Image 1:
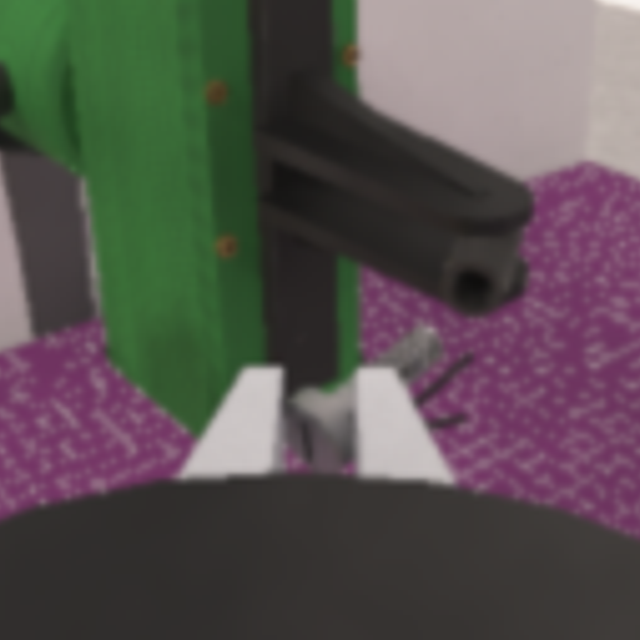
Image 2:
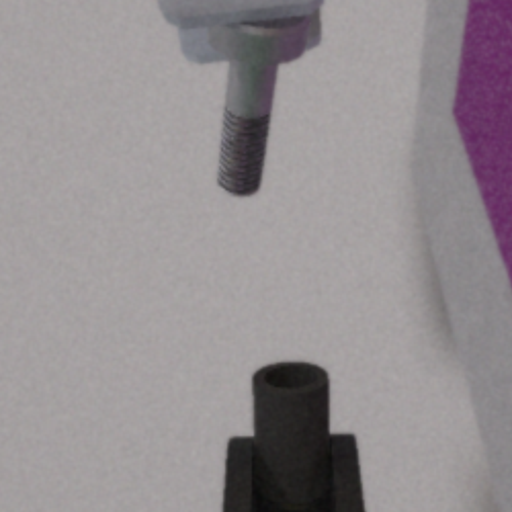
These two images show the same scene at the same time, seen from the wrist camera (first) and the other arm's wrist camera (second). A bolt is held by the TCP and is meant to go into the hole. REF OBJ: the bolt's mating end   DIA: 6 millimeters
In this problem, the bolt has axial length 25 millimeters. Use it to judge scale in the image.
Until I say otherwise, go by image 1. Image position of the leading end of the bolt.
(429, 342)
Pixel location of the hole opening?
(472, 289)
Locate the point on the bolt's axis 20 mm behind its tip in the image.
(331, 422)
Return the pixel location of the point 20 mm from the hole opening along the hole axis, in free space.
(446, 354)
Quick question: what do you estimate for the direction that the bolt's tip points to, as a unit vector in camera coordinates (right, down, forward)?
[0.68, -0.51, 0.53]
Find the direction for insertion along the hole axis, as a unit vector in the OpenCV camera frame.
[0.29, -0.50, 0.82]
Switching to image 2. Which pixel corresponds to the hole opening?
(290, 376)
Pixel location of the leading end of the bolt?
(238, 184)
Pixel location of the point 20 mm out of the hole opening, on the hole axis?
(287, 234)
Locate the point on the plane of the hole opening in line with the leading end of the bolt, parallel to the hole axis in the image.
(244, 381)
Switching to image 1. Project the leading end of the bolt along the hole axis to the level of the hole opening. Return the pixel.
(466, 255)
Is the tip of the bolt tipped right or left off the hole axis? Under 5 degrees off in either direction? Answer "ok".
Right
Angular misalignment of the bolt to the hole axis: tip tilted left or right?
Right
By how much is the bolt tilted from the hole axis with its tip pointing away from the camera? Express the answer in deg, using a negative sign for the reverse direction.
-18
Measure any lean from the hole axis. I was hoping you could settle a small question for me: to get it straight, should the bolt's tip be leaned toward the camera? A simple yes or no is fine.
No
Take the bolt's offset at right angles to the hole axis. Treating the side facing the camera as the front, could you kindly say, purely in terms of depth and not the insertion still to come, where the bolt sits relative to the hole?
In front of it
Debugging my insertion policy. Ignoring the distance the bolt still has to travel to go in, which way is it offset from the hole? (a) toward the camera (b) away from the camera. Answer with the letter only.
a
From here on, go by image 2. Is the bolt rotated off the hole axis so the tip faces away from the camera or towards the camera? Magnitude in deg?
Away, 27 degrees
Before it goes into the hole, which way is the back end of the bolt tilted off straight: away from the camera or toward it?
The back end is tilted 27° toward the camera.
